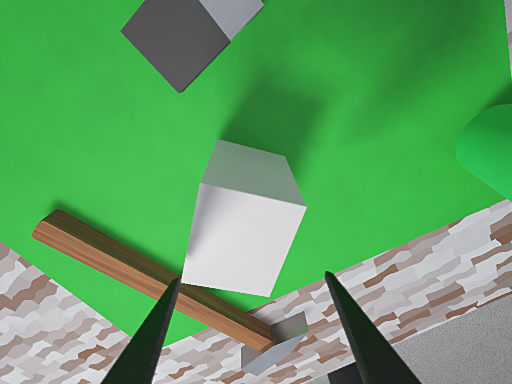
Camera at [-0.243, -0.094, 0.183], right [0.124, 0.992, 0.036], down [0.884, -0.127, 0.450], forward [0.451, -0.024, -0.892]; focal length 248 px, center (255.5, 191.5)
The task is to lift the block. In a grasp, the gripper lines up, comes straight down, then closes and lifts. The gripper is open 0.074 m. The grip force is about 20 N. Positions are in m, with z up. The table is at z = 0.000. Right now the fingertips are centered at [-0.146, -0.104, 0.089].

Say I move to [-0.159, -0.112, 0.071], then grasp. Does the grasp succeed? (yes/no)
yes

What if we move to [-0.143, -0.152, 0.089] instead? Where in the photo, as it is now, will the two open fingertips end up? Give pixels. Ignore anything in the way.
[92, 295] and [234, 289]

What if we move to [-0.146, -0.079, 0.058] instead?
[233, 236] and [350, 232]

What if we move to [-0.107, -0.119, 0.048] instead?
[188, 277] and [289, 273]

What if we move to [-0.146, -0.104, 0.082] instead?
[184, 270] and [320, 264]
